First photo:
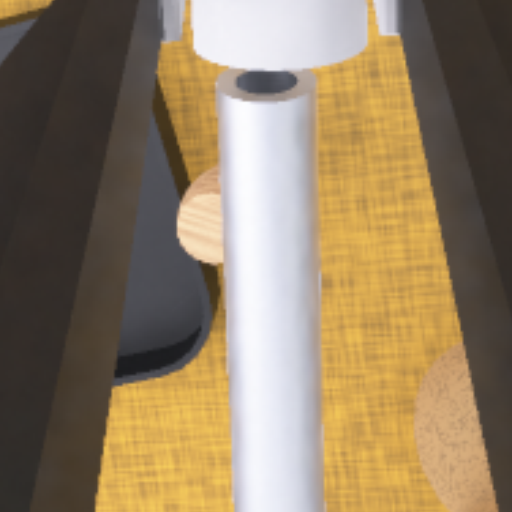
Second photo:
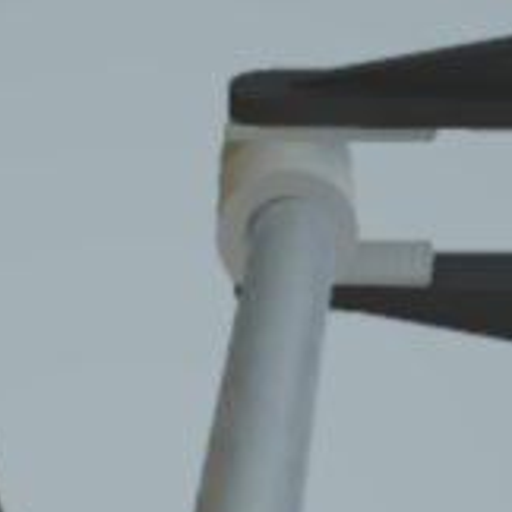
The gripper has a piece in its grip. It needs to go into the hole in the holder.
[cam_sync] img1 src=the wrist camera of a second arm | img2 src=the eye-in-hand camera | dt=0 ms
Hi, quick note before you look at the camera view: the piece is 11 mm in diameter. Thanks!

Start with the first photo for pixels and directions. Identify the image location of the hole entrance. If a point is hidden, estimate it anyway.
(280, 42)
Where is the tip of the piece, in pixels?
(266, 81)
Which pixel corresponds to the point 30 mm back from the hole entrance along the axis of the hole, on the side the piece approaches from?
(287, 295)
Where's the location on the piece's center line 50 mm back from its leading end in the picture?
(277, 464)
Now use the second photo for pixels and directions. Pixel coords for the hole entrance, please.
(286, 237)
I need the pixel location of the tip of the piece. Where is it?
(293, 239)
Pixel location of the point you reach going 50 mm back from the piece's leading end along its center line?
(258, 447)
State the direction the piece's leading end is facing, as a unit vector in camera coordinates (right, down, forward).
[0.15, -0.63, 0.76]
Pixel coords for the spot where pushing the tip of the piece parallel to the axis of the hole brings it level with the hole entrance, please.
(293, 225)
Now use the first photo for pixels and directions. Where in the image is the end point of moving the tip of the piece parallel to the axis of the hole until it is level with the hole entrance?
(265, 45)
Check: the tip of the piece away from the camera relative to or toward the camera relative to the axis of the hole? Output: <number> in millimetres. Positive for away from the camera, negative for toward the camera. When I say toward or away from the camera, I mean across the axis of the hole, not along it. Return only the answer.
-1
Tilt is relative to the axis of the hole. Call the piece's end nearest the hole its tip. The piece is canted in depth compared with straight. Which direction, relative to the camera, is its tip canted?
Toward the camera
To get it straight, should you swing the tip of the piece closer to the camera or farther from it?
farther
